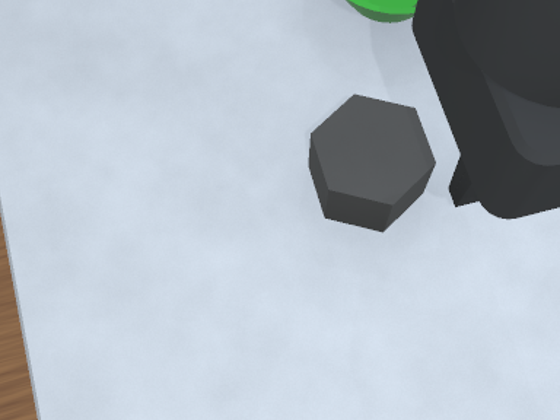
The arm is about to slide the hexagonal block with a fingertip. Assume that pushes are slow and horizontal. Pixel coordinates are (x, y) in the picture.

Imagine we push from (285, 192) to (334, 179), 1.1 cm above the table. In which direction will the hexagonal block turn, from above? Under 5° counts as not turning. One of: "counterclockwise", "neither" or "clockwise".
neither

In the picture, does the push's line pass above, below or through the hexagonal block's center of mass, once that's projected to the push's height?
Through it

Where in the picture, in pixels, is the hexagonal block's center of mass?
(368, 164)

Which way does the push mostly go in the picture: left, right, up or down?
right
